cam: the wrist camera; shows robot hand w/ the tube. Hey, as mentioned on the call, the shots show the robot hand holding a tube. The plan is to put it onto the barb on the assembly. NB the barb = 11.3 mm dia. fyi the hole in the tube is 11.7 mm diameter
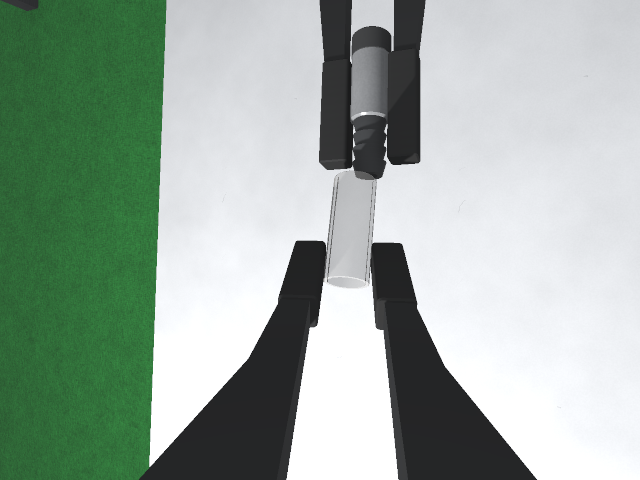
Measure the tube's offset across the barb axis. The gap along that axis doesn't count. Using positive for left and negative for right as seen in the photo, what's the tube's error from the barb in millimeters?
+4.4 mm
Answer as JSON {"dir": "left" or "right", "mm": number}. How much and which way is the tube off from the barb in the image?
{"dir": "left", "mm": 4.4}
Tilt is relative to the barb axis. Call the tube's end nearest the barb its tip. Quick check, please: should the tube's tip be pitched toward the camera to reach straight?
Yes
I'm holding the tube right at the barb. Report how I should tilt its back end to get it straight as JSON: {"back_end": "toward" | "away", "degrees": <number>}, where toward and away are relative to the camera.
{"back_end": "away", "degrees": 11}
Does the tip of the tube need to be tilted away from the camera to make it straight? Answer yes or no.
no
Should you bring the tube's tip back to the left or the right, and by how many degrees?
The left, 3°
